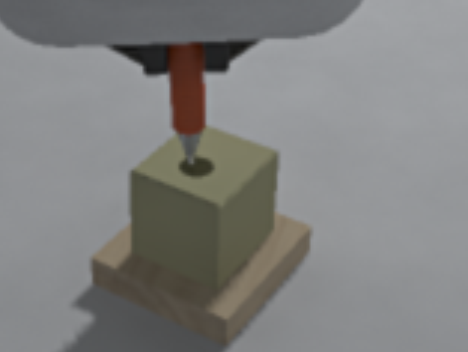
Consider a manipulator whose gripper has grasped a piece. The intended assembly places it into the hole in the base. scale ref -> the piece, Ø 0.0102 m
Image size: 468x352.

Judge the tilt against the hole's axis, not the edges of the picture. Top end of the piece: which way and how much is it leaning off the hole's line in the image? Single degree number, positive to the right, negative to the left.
-3°
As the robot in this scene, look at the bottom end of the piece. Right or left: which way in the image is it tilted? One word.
right
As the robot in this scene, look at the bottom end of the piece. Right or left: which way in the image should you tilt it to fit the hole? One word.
left
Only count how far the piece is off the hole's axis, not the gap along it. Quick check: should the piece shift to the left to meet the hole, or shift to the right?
It should shift to the right.
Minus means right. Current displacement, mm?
1.7 mm
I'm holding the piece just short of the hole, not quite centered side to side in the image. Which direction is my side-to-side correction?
Rightward.
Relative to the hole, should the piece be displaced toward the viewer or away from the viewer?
Away from the viewer
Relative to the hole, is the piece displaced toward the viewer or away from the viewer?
Toward the viewer
